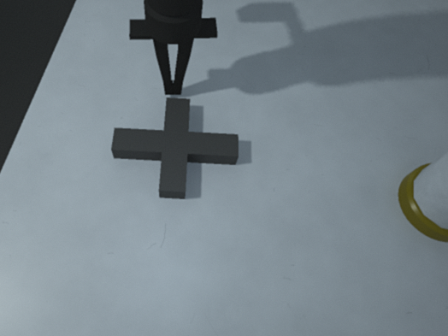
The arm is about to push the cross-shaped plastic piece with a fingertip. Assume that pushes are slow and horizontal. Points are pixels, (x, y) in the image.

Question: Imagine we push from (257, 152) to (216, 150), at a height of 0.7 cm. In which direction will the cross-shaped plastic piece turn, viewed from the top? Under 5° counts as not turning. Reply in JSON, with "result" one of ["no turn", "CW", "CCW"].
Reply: {"result": "no turn"}
